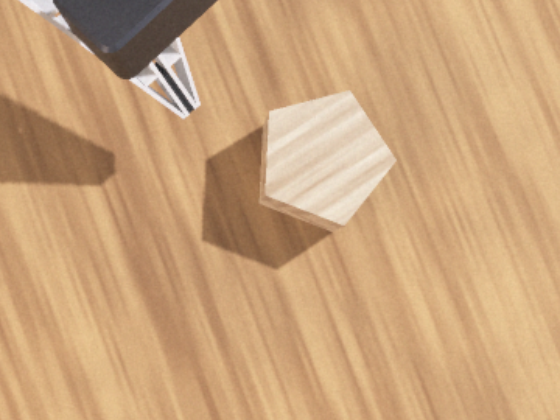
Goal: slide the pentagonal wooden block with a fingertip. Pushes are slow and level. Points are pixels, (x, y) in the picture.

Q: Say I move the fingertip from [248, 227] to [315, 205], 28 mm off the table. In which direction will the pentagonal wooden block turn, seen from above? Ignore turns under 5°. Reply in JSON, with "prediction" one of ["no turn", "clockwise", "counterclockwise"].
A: {"prediction": "counterclockwise"}

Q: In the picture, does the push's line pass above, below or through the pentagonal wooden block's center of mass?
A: Below it

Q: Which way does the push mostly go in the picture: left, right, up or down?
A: right
